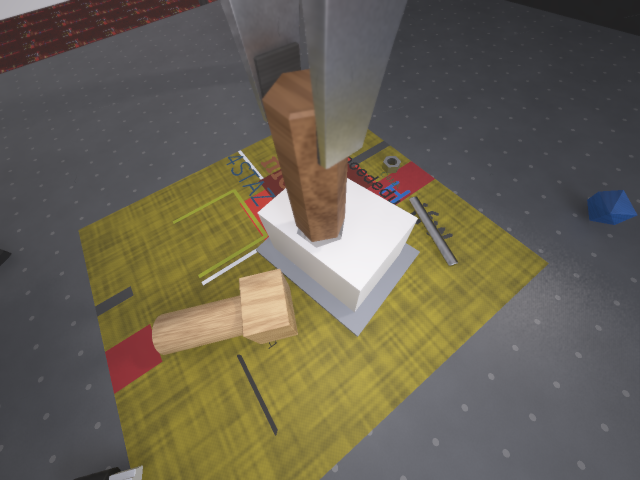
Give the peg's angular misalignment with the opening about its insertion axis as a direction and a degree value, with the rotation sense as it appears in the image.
clockwise 9 deg
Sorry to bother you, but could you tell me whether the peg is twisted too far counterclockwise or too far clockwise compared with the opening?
Clockwise
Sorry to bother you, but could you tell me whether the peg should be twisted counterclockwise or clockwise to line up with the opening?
Counterclockwise
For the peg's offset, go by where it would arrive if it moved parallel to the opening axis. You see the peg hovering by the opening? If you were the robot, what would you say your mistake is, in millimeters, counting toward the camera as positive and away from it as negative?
+4 mm
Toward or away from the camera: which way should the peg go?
Away from the camera
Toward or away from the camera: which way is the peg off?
Toward the camera
